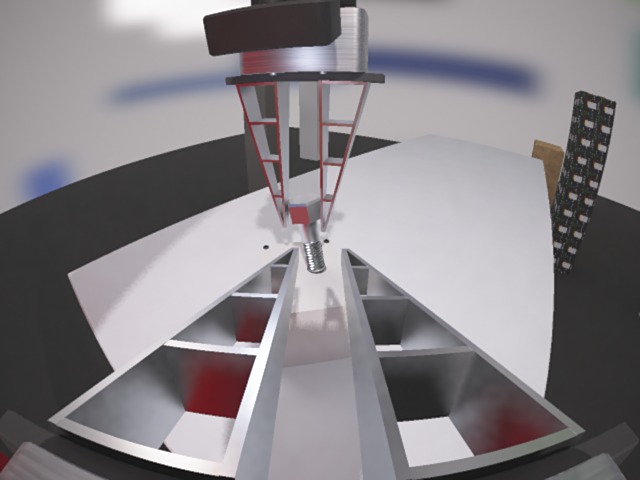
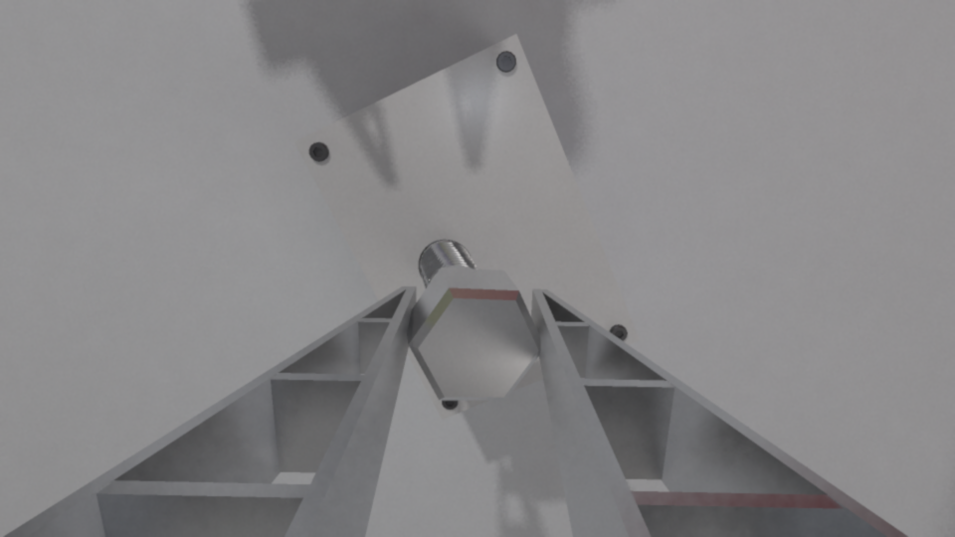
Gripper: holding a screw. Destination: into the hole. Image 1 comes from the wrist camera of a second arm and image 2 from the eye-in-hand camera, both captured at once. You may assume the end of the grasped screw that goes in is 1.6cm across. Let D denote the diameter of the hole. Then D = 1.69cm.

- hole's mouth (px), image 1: [316, 268]
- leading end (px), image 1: [316, 267]
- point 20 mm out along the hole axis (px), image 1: [316, 247]
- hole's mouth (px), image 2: [445, 265]
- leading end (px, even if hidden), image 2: [445, 264]
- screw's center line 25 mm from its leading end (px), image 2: [455, 290]
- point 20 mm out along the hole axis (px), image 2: [441, 286]
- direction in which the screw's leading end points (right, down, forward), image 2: [-0.16, -0.29, 0.94]
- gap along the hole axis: 0.14 cm
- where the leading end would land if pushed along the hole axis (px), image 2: [445, 263]
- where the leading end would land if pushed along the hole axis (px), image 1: [316, 268]
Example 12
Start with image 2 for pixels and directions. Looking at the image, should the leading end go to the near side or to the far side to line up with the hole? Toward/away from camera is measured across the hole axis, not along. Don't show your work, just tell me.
far side
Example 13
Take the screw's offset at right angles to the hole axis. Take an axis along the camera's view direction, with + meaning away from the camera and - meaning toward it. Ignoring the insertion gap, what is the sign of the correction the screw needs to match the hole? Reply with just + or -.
+
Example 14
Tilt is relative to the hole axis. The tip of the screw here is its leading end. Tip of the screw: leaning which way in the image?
Left
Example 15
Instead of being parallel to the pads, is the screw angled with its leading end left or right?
left
